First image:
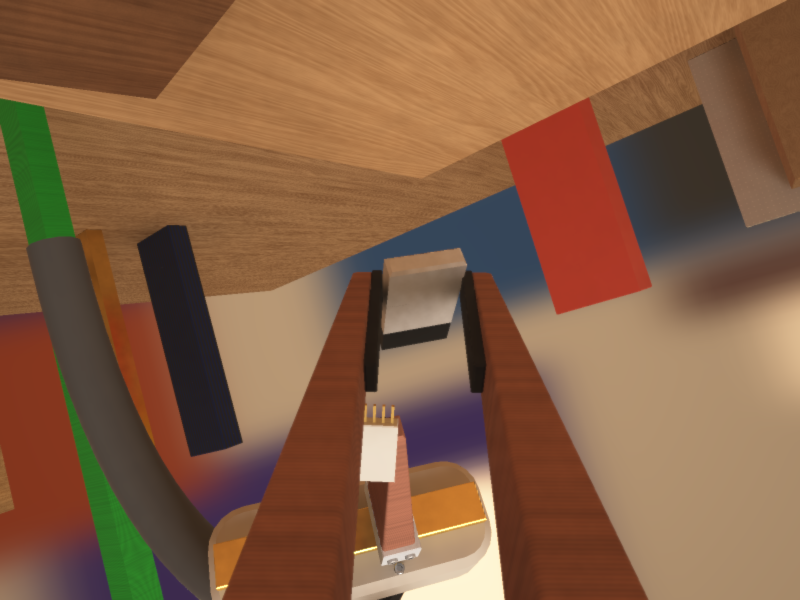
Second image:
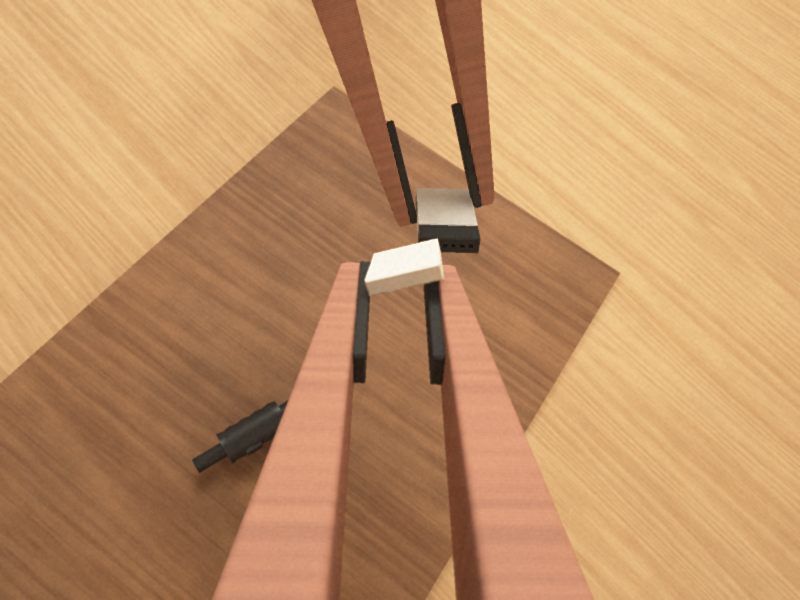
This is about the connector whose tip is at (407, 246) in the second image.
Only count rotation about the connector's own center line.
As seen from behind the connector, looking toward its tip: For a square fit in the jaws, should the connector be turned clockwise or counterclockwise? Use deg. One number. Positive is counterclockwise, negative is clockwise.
-16
